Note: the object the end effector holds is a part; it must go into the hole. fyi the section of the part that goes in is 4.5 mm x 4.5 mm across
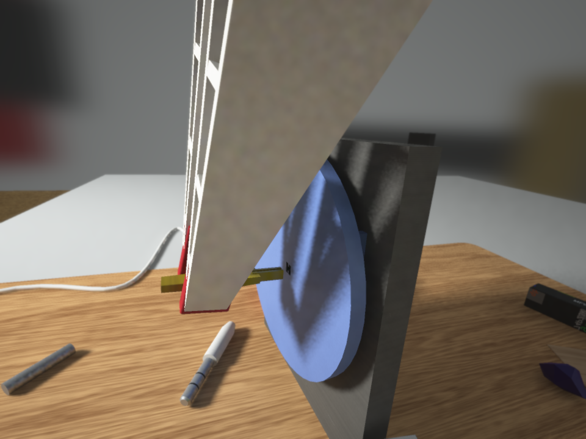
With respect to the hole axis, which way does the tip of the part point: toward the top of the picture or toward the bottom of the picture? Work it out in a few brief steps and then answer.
Tip at (281, 272)
50 mm back along its center line: (169, 283)
If it were straight, that would be at (169, 293)
The difference has a component of 9.1 px toward the top of the picture
At about 2.45 px/mm, that's 9.1 / 2.45 = 3.7 mm
Its tail end leans asin(3.7 / 50) = 4° that way, so its tip points toward the bottom of the picture
Answer: down
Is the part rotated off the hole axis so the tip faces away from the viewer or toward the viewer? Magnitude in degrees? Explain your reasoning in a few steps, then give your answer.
If it were straight, the part would be seen about 69° from end-on
It's seen about 70° from end-on
Its tail end leans 70 - 69 = 1° away from the viewer, so its tip points toward the viewer
Answer: toward, 1°
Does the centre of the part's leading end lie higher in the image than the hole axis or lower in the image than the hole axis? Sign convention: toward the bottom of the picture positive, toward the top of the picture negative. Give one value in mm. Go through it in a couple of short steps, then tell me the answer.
Tip at (281, 272), hole at (288, 268)
Gap along the axis ≈ 3.0 mm
Pushed straight in, it lands at (287, 271)
Its miss has a component of 3.0 px toward the bottom of the picture
Scale that way ≈ 2.09 px/mm
Offset = 3.0 / 2.09 = 1.4 mm
Answer: 1.4
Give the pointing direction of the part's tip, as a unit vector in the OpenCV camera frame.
[0.92, -0.02, 0.39]
